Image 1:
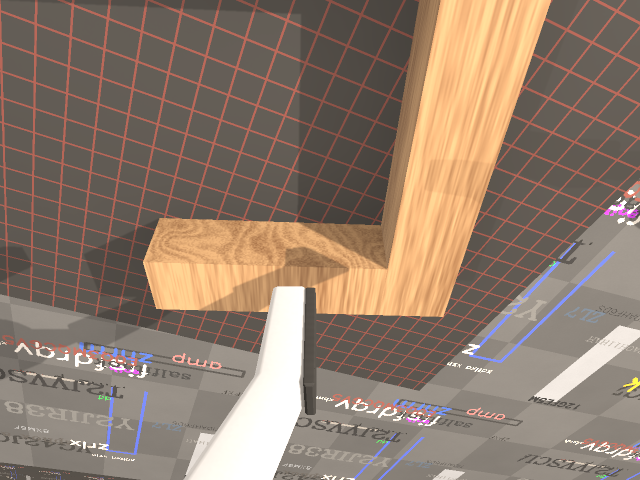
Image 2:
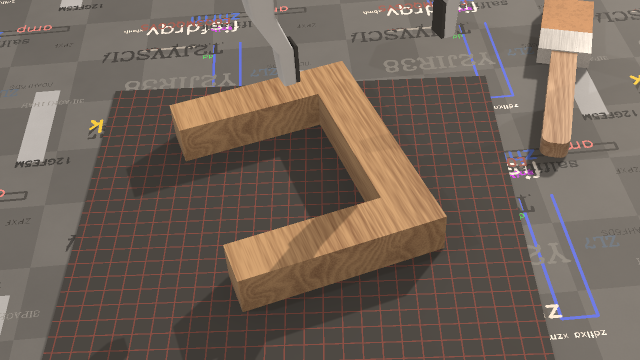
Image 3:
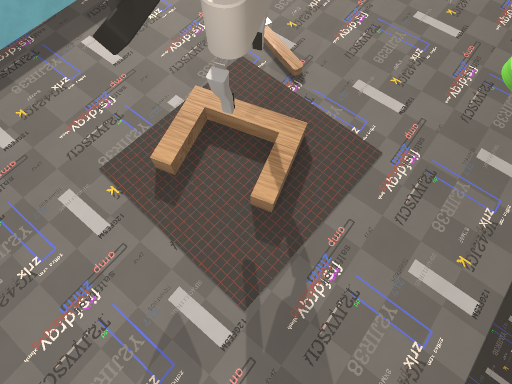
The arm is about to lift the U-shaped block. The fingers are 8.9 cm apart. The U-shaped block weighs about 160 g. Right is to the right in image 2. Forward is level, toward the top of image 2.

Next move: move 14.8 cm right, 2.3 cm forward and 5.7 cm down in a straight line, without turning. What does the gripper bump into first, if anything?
Nothing
